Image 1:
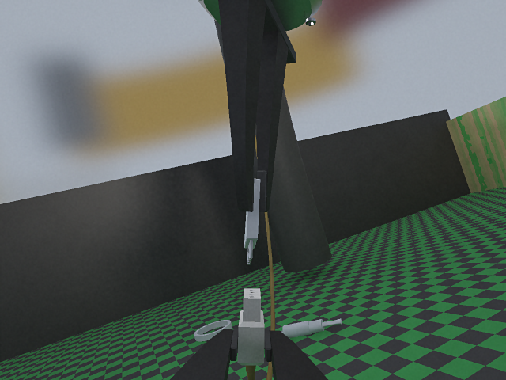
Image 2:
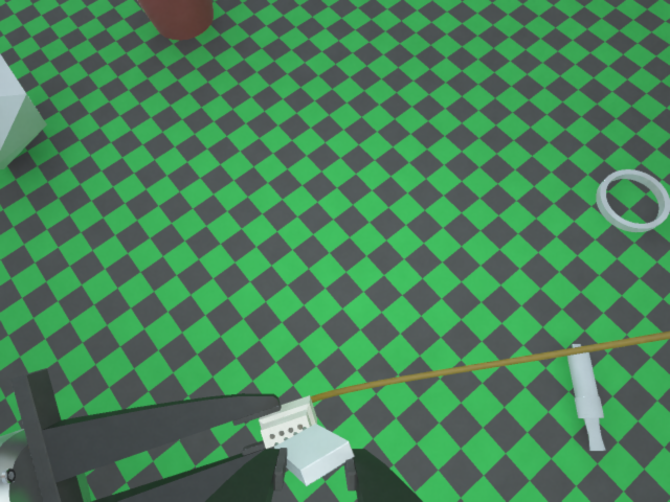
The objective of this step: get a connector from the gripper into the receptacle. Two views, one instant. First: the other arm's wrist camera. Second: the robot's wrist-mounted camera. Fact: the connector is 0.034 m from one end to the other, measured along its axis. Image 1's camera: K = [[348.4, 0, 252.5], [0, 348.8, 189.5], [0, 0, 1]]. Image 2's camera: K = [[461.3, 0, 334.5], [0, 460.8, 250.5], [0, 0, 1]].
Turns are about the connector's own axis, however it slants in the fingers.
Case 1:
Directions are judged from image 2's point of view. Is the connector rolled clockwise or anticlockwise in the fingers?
anticlockwise
